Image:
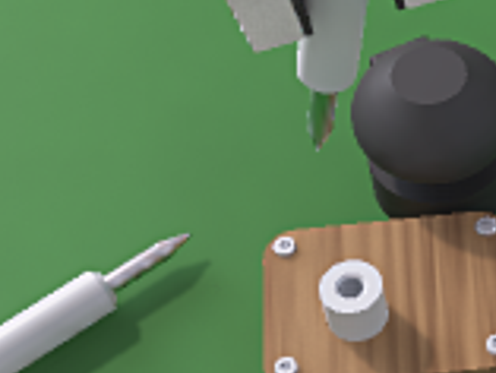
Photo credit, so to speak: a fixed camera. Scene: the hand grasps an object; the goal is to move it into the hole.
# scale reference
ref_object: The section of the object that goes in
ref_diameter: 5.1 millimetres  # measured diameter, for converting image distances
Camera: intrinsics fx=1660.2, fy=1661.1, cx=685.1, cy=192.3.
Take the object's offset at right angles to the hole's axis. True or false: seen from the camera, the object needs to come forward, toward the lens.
False

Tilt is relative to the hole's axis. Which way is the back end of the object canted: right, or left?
It's canted right.

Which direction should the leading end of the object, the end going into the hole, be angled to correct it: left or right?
right

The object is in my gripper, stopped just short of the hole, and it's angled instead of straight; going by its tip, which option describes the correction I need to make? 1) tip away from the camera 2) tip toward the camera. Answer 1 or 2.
2

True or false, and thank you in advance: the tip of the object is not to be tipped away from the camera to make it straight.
True

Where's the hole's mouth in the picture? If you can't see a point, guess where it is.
(350, 286)

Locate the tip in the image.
(317, 149)

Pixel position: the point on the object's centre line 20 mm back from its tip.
(324, 89)

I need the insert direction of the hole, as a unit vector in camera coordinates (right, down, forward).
[-0.03, 0.59, 0.81]

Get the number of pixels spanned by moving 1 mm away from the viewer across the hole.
3.5

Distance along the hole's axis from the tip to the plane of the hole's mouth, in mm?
56.5 mm

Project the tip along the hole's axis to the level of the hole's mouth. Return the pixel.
(352, 296)

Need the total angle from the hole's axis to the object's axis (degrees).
12°
